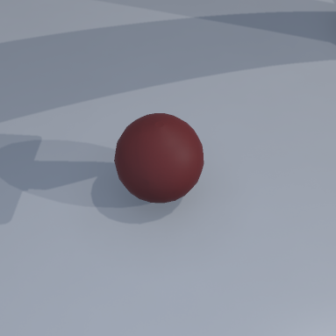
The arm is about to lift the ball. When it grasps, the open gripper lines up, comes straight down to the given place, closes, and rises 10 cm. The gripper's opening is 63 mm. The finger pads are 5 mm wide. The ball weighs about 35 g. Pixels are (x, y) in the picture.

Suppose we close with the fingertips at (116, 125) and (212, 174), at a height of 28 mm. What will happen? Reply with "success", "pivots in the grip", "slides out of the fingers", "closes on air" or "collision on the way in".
success
